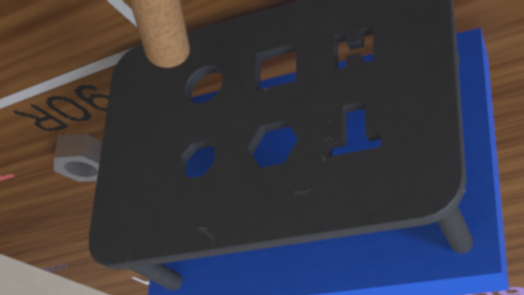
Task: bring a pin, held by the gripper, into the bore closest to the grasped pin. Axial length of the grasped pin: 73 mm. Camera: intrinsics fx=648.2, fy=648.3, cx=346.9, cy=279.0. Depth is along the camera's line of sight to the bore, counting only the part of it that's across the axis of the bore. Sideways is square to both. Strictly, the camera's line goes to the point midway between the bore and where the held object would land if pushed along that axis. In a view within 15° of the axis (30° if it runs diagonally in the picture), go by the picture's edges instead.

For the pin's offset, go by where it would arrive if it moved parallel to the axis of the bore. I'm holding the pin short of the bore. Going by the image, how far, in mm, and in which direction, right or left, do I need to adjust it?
1.0 mm, right
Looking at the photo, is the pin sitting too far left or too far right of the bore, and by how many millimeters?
Too far left, 1.0 mm
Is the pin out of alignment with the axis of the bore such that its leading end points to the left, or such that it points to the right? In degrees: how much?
Left, 19°
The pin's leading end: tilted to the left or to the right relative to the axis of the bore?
Left
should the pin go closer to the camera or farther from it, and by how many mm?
farther from the camera, 1.2 mm
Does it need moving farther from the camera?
Yes.
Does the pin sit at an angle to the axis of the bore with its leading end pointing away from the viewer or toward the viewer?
Away
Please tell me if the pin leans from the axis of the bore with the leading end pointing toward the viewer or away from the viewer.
Away
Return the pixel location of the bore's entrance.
(203, 84)
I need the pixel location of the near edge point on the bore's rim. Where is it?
(214, 95)
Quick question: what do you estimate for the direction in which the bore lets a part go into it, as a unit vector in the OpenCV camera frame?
[0.34, 0.31, 0.89]
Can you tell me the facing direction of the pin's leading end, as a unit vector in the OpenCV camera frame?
[-0.09, 0.32, 0.94]
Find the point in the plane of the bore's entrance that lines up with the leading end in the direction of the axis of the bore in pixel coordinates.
(203, 90)
